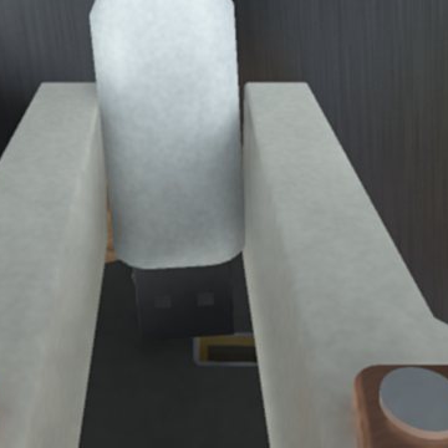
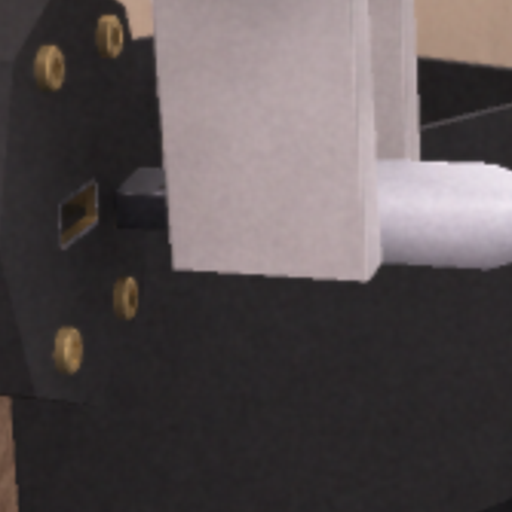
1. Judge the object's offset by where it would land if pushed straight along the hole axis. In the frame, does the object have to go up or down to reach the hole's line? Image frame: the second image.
It has to go down in the frame.
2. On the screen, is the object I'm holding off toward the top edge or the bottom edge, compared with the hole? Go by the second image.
top
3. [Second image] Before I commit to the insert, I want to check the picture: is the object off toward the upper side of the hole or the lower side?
It's off toward the upper side in the picture.
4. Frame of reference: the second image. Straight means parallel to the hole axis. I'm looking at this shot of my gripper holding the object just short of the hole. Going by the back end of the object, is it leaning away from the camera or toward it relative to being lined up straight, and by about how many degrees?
Away from the camera, 4°
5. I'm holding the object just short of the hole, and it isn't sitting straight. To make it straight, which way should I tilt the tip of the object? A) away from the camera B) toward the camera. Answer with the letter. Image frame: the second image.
A
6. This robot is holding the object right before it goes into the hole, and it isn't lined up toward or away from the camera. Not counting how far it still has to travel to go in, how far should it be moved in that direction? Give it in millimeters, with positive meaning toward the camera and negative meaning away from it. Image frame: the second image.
+7 mm
